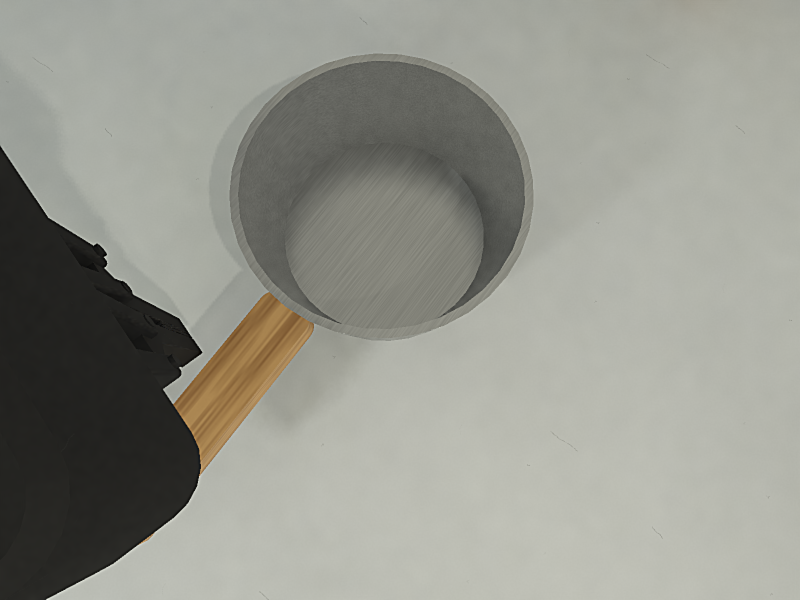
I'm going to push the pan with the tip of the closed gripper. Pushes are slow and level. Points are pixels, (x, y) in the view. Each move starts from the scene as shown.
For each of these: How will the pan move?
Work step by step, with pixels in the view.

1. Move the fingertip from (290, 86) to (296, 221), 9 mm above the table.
Center of mass: (374, 231)
Looking along the push, its line passes 38 mm right of the center of mass.
Pushing on the right turns it counterclockwise.
Answer: It slides, and turns counterclockwise by about 25° (seen from above).

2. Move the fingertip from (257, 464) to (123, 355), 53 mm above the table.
Center of mass: (374, 231)
Looking along the push, its line passes 107 mm left of the center of mass.
Pushing on the left turns it clockwise.
Answer: It slides, and turns clockwise by about 30° (seen from above).

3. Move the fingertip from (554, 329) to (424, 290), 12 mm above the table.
Center of mass: (374, 231)
Looking along the push, its line passes 18 mm left of the center of mass.
Pushing on the left turns it clockwise.
Answer: It slides, and turns clockwise by about 10° (seen from above).

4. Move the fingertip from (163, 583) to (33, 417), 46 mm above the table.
Center of mass: (374, 231)
Looking along the push, its line passes 154 mm left of the center of mass.
Pushing on the left turns it clockwise.
Answer: It slides, and turns clockwise by about 25° (seen from above).

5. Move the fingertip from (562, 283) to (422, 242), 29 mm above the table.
Center of mass: (374, 231)
The line of the push goes through the center of mass.
That leaves almost no lever to turn it.
Answer: It slides along with almost no turn.

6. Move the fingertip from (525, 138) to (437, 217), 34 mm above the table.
Center of mass: (374, 231)
Looking along the push, its line passes 17 mm left of the center of mass.
Pushing on the left turns it clockwise.
Answer: It slides, and turns clockwise by about 5° (seen from above).
